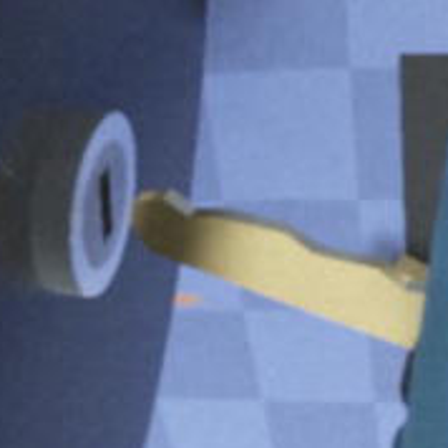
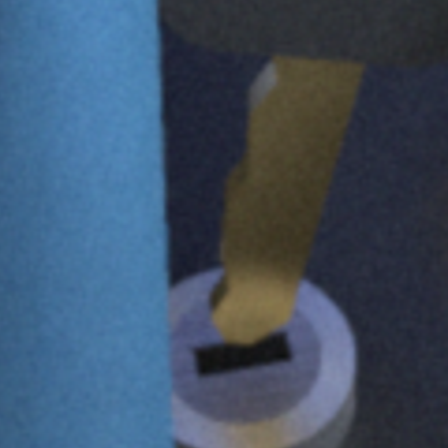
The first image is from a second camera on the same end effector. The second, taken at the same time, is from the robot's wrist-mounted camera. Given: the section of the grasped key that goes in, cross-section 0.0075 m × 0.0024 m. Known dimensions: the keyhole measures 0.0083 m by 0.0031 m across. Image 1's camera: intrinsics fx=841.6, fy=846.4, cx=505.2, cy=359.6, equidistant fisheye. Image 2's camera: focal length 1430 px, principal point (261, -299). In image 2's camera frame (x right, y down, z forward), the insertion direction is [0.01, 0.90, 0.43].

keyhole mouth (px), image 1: (105, 204)
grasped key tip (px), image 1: (135, 207)
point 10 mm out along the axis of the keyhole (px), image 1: (195, 216)
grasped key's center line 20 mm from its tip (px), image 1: (312, 272)
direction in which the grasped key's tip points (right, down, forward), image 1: [-0.92, -0.34, -0.20]
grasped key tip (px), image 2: (237, 329)
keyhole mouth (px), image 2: (242, 354)
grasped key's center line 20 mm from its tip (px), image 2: (282, 161)
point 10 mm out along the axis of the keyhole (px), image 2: (240, 268)
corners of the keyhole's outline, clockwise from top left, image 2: (191, 348), (286, 331), (294, 361), (198, 378)
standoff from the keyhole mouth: 3.5 mm
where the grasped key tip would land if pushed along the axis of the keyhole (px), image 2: (238, 359)
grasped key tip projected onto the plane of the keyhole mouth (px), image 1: (104, 203)
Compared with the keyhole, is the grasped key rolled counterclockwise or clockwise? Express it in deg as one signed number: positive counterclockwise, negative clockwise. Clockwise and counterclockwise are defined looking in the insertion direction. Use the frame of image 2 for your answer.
-7
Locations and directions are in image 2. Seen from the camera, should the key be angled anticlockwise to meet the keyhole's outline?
Yes
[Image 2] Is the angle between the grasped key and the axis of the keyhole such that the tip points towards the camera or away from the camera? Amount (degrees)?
4 degrees away
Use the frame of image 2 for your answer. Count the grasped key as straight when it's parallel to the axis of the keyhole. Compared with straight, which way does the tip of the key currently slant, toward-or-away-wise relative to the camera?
Away from the camera
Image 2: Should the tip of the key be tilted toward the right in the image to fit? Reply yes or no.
yes
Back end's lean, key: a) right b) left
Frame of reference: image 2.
a
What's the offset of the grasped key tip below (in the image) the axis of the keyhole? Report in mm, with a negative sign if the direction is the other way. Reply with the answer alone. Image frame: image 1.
-0.2
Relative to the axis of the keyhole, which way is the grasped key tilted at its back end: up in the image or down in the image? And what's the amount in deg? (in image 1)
12 degrees down
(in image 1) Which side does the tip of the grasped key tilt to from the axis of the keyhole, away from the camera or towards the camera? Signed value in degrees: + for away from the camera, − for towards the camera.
-1
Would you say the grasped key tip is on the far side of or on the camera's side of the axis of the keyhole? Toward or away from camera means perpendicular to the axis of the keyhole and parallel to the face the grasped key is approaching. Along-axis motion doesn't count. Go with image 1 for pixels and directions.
camera's side
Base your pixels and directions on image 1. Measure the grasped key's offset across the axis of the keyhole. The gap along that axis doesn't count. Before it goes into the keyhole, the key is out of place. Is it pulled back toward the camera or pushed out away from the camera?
Pulled back
